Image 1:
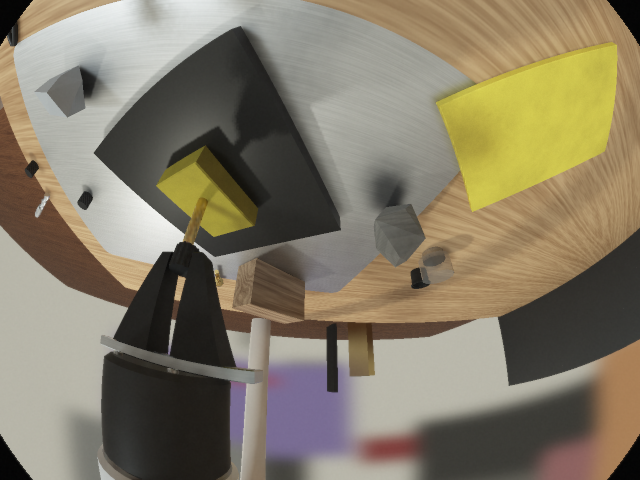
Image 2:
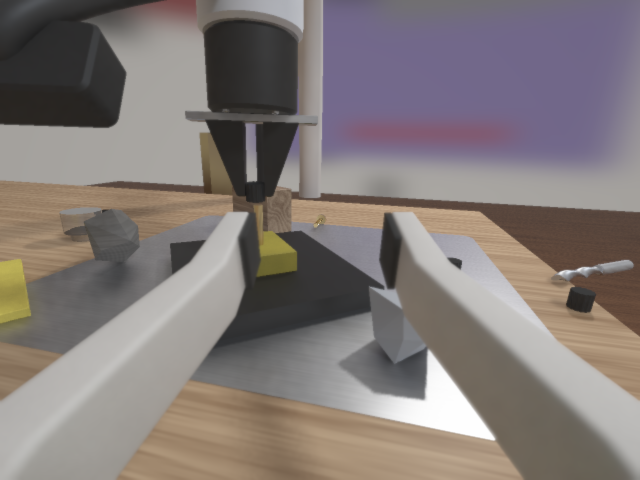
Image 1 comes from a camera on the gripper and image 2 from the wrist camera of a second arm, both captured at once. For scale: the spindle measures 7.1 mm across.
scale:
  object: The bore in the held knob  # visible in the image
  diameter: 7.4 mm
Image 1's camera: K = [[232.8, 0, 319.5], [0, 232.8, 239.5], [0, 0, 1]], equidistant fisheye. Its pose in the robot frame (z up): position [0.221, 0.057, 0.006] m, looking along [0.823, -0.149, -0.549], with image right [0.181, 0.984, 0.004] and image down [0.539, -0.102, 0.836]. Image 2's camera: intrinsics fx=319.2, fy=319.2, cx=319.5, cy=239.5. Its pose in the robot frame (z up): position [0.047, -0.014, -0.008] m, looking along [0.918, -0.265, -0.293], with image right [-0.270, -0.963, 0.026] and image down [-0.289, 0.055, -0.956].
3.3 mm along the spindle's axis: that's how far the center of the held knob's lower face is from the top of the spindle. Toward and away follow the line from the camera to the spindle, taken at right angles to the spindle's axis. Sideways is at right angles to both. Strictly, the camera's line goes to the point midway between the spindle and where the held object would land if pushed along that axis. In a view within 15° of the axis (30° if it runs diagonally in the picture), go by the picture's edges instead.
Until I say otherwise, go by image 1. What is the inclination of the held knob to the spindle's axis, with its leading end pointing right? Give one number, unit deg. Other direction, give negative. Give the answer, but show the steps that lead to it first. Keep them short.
Leading end at (188, 249)
10 mm back along its center line: (183, 264)
If it were straight, that would be at (183, 265)
The difference has a component of 0.7 px left
At about 1.74 px/mm, that's 0.7 / 1.74 = 0.4 mm
Its rear end leans asin(0.4 / 10) = 2° that way, so its leading end points right
=> 2
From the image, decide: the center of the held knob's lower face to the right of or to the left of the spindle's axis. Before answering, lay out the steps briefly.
Leading end at (188, 249), spindle at (187, 244)
Gap along the axis ≈ 3.3 mm
Pushed straight on, it lands at (190, 244)
Its miss has a component of 2.4 px right
Scale that way ≈ 1.66 px/mm
Offset = 2.4 / 1.66 = 1.4 mm
=> right
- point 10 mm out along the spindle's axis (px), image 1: (182, 259)
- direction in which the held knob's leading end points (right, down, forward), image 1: [-0.01, -0.79, 0.61]
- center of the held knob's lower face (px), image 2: (255, 200)
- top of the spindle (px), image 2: (258, 204)
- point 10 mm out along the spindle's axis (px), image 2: (257, 192)
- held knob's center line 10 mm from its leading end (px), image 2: (255, 188)
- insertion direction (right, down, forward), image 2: [-0.03, 0.96, 0.29]
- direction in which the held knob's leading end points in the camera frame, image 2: [-0.03, 0.93, 0.37]
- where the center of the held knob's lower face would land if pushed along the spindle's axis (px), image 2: (256, 204)
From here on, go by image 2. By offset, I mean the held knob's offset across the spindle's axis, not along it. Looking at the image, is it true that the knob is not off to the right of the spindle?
Yes
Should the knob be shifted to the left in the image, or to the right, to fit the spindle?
It should be shifted to the right.
